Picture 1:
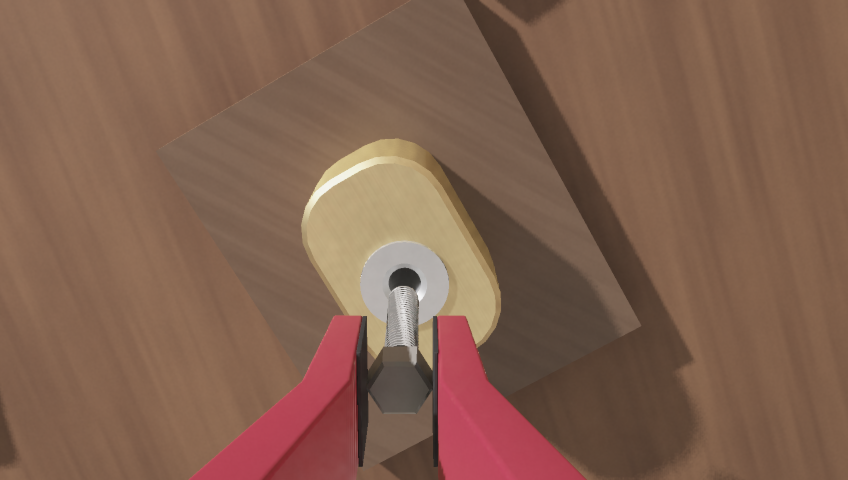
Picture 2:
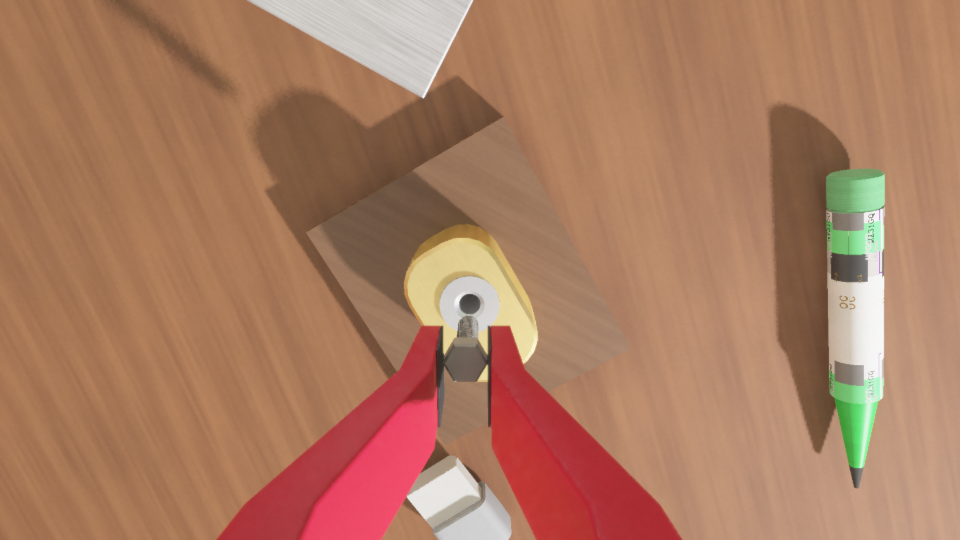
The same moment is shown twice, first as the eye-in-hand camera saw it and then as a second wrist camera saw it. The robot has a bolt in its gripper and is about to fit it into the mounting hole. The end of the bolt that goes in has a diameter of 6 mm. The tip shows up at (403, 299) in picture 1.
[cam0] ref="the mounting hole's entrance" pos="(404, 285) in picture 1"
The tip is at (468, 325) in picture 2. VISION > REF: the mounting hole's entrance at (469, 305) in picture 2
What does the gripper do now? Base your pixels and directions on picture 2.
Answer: Swing the bolt's rear end 5 deg further from the camera, pivoting on its tip. Move the bolt 2 mm nearer to the camera. Then slide it straight in.
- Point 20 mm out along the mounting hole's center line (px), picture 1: (402, 317)
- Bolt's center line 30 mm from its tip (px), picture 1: (400, 372)
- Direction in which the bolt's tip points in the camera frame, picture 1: [0.00, -0.34, 0.94]
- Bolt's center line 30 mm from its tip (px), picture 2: (465, 356)
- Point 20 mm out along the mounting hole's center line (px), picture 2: (468, 327)
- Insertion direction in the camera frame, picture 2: [0.00, -0.26, 0.97]
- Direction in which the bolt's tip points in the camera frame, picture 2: [0.00, -0.17, 0.98]
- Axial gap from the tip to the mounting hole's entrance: 14 mm
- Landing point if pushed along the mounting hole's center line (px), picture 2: (469, 310)
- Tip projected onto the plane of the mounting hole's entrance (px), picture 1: (405, 278)
